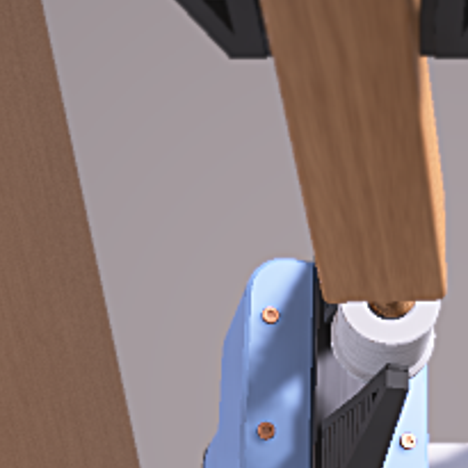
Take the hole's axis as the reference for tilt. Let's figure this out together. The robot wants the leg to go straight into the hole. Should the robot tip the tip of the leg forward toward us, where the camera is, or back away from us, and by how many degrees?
Forward toward us, 2 degrees.
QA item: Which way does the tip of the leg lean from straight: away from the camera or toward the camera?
The tip leans 2° away from the camera.
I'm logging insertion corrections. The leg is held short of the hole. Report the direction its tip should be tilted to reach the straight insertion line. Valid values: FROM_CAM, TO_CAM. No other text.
TO_CAM
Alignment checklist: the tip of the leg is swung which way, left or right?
right
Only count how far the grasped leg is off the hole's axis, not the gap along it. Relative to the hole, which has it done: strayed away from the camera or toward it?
toward
